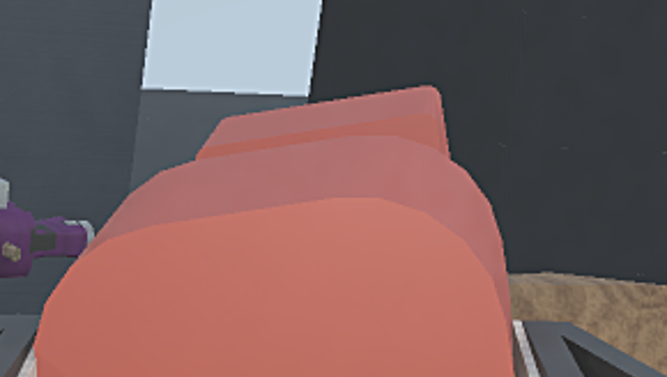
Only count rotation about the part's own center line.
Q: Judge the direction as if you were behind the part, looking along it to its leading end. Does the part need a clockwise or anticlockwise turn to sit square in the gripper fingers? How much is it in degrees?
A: clockwise, 10°
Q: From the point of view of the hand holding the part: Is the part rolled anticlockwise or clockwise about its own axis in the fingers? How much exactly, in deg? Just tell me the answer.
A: anticlockwise, 10°
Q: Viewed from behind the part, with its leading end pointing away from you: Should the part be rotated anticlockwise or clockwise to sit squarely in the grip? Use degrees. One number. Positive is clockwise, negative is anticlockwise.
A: 10
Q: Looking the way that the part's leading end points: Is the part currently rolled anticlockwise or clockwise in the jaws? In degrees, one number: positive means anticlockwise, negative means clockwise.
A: 10
